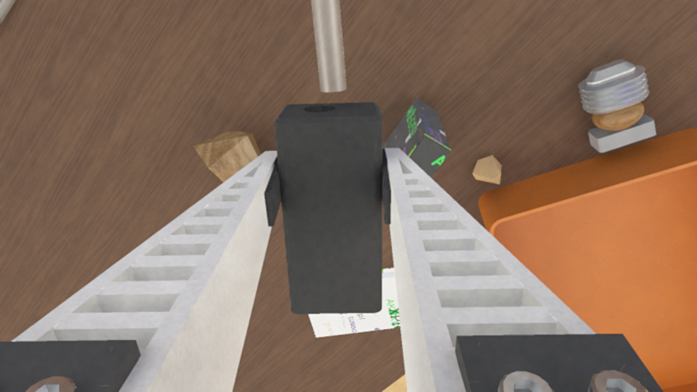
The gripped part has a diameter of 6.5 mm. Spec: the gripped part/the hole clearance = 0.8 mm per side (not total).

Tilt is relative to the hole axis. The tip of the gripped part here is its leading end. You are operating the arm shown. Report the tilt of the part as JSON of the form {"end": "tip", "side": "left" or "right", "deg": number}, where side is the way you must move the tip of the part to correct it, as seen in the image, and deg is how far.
{"end": "tip", "side": "left", "deg": 3}
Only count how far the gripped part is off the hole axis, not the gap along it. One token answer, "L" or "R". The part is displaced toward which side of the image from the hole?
R
